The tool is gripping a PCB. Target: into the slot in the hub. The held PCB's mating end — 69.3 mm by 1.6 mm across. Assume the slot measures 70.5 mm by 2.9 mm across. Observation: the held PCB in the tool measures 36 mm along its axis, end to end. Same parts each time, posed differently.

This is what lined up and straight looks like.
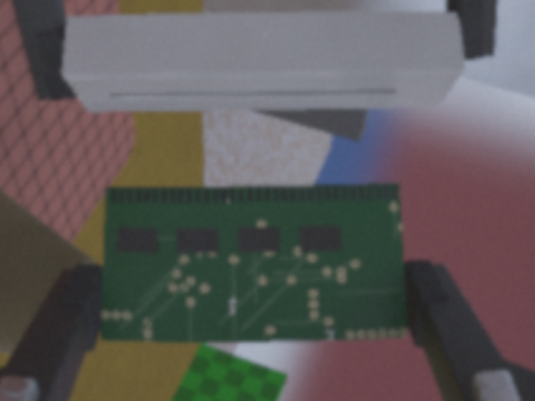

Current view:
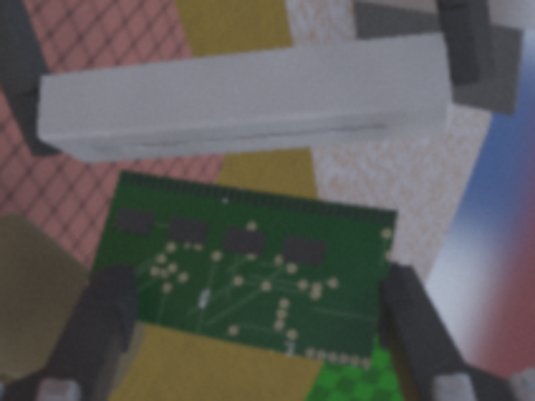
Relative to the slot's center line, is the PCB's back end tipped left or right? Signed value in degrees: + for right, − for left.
-14
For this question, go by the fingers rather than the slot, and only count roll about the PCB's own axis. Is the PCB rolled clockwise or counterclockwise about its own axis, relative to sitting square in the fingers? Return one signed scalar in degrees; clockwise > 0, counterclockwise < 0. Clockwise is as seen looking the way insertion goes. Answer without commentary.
-12
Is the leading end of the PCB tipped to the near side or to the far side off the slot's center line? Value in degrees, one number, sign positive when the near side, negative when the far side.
-6
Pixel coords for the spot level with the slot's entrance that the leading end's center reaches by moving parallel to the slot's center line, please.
(252, 146)
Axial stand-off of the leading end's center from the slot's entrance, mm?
10.6 mm

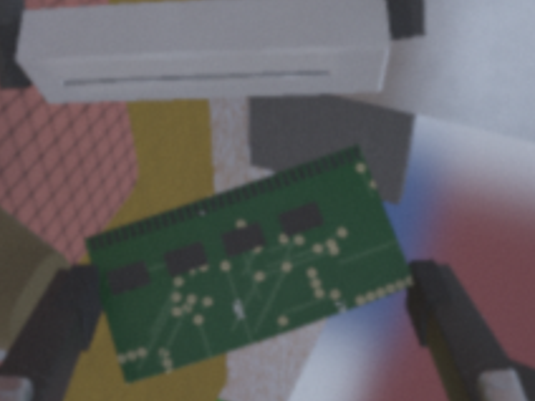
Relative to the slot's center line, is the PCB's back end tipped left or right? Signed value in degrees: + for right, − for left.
18
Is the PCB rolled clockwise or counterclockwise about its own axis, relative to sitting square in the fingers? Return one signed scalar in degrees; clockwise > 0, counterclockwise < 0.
-4
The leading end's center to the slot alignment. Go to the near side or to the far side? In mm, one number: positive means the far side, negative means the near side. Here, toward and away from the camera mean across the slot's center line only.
4.1
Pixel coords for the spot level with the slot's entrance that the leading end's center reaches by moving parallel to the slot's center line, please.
(222, 71)
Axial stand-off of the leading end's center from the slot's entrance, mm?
32.0 mm

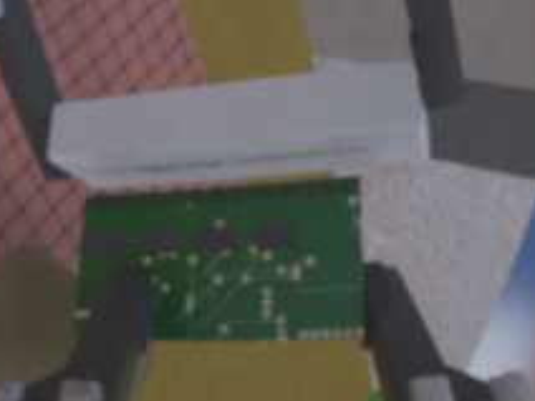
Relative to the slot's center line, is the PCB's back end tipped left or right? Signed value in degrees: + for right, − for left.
0
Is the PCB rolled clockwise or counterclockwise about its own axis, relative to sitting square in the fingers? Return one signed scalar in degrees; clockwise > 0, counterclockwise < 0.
-17
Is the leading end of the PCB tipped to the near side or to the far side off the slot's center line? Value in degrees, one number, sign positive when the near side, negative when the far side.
0
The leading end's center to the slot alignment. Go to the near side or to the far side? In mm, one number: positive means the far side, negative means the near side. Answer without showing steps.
6.8
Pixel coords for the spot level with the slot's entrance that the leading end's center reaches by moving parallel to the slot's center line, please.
(215, 154)
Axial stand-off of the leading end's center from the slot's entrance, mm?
8.5 mm

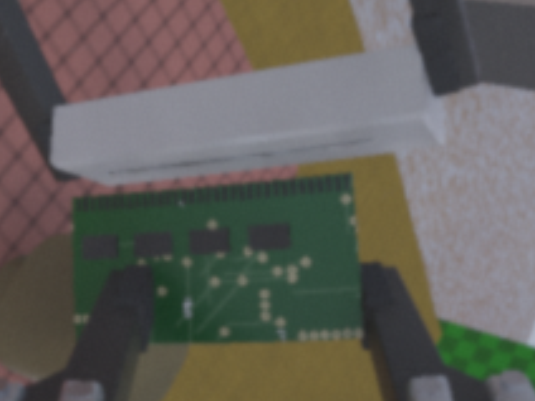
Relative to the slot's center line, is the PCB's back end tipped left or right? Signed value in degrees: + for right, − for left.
2
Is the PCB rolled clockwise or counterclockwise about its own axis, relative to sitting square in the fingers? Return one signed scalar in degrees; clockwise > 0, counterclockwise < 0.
-16
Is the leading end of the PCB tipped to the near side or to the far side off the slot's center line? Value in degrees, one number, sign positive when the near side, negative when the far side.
4
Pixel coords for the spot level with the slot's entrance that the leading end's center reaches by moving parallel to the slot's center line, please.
(203, 155)
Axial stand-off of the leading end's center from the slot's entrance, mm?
7.3 mm

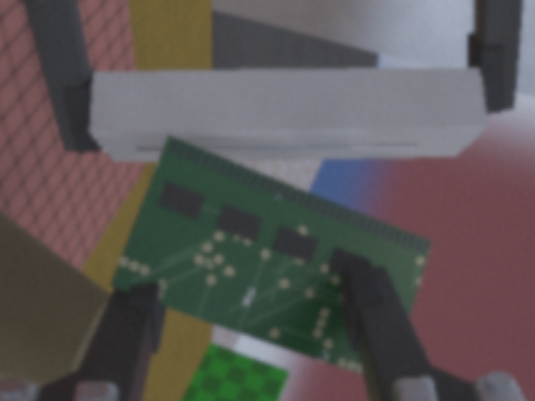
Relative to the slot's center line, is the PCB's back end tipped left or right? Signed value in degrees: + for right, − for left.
-20
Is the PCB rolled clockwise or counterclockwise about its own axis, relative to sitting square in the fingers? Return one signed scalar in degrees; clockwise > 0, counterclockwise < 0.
16
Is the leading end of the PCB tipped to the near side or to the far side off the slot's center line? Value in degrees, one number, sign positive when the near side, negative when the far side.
-2
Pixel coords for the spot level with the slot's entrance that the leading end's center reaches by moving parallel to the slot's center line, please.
(304, 140)
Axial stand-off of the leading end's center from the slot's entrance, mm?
12.4 mm

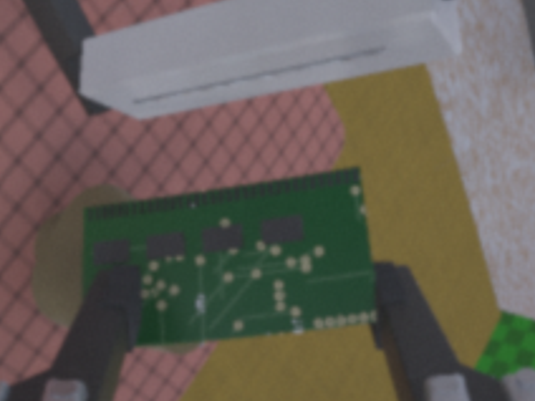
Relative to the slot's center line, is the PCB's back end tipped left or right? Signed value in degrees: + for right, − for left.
3
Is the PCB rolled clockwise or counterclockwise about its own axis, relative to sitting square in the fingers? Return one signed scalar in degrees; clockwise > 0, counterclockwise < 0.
-14
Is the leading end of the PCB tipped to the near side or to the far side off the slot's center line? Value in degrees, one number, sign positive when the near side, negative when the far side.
-9
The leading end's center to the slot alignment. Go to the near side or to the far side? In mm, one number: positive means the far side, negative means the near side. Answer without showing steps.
-4.5
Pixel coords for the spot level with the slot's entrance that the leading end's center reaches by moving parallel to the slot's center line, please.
(216, 85)
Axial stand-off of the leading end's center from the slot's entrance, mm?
26.5 mm
